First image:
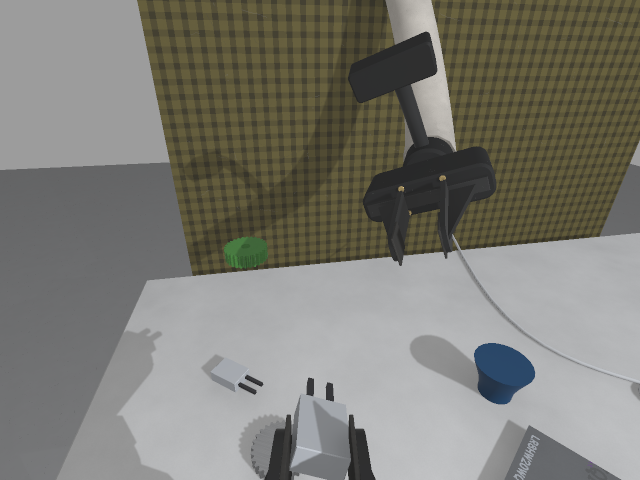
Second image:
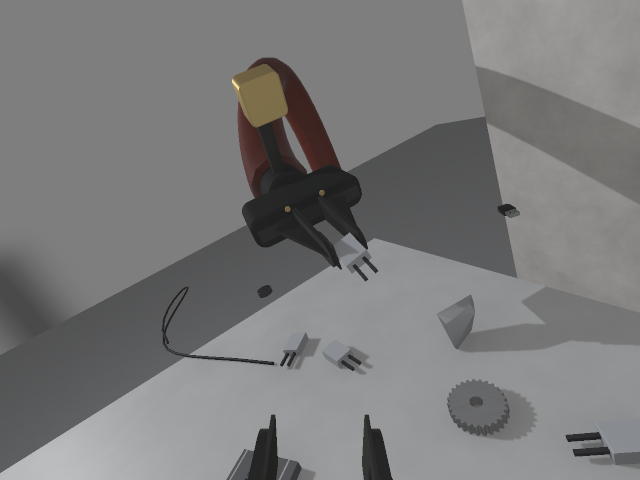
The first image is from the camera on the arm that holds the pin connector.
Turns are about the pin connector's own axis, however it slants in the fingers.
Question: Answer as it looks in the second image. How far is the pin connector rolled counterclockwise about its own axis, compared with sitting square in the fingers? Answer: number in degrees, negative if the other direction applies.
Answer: 16

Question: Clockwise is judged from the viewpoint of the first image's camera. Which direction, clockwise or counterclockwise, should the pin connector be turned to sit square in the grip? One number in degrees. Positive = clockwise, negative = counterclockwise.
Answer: -16

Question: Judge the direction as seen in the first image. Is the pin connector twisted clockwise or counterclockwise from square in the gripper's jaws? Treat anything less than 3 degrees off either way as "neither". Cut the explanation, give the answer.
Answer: Clockwise

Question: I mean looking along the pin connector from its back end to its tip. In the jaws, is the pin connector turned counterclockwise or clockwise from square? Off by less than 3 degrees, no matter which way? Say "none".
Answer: Clockwise
